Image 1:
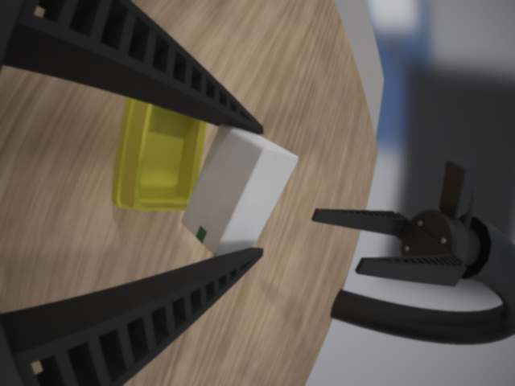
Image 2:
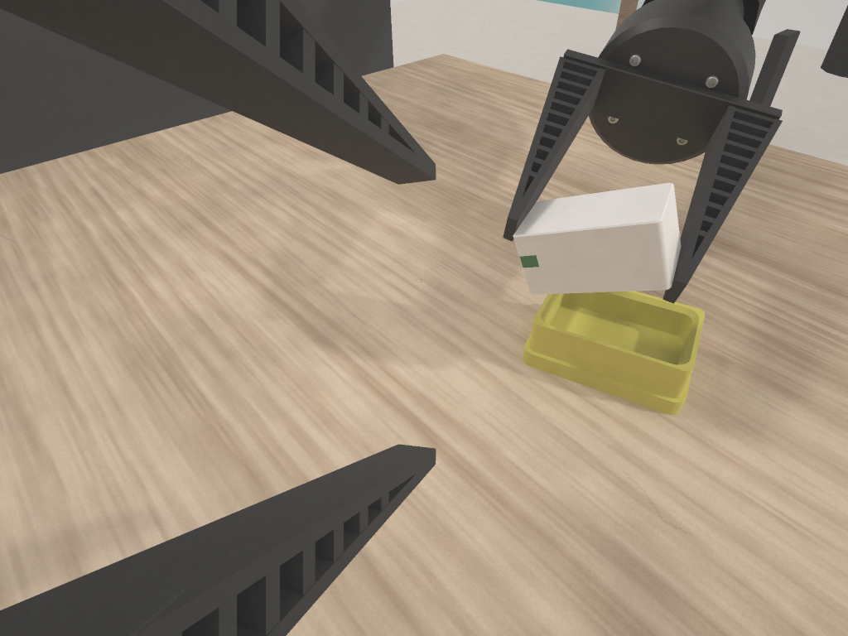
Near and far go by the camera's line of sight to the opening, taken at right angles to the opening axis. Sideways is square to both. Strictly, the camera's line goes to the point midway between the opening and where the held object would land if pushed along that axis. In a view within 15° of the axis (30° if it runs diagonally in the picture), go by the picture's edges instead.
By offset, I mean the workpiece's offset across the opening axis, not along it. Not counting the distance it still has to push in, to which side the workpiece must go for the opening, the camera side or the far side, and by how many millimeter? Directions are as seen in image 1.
To the camera side, 10 mm.

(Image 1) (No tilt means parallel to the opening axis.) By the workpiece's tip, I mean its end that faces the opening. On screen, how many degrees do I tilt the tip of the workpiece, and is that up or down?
21°, down

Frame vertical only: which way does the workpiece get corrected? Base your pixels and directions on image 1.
Toward the top

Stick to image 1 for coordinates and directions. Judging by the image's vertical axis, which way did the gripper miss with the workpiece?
Down

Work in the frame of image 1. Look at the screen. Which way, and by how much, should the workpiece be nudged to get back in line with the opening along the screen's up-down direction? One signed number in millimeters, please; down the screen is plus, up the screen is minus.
-10 mm
